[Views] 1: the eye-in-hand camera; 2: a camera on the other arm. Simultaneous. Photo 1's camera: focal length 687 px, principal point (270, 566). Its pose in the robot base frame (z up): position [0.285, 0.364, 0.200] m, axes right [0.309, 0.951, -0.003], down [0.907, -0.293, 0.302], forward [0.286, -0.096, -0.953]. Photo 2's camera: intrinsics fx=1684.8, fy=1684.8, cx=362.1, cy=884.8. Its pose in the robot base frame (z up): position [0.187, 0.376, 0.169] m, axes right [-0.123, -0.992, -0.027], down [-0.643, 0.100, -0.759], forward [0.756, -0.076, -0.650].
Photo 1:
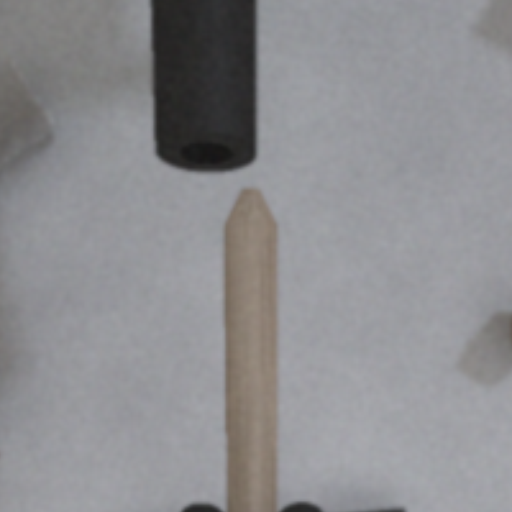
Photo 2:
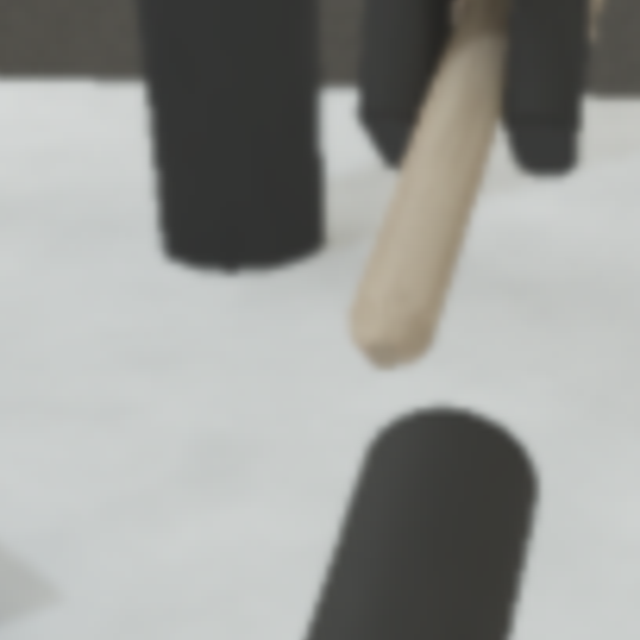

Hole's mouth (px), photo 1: (206, 153)
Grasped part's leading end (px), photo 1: (250, 191)
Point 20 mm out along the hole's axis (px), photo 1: (209, 375)
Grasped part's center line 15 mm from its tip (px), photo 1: (251, 367)
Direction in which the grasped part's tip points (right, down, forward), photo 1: [0.00, -0.98, -0.18]
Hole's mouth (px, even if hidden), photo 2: (449, 486)
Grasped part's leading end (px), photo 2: (381, 355)
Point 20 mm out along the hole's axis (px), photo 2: (499, 295)
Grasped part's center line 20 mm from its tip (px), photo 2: (440, 182)
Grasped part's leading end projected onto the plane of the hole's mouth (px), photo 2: (365, 404)
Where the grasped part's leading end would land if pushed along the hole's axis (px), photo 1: (250, 132)
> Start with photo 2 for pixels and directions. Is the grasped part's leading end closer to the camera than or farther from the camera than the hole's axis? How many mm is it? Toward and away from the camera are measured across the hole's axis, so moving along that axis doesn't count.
3 mm closer
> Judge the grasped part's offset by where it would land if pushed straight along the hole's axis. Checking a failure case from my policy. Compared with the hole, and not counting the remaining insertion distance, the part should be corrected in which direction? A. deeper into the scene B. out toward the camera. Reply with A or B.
A
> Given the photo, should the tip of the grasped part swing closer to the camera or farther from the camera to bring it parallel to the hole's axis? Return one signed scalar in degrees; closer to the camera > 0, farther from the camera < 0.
0
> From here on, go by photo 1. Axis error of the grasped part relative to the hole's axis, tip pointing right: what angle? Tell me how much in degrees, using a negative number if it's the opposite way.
0
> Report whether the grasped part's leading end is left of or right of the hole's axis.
Right
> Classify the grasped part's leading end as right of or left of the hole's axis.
Right
